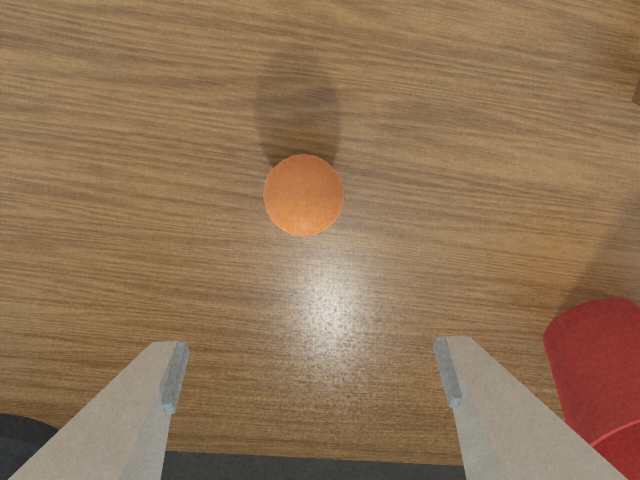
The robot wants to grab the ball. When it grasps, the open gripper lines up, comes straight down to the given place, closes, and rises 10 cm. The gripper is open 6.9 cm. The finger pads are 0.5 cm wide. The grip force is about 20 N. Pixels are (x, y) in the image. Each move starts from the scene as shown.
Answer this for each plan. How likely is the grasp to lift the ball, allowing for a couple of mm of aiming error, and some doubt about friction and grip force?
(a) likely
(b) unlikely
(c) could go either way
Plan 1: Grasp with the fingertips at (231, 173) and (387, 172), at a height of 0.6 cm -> a
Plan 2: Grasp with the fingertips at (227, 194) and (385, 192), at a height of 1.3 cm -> a
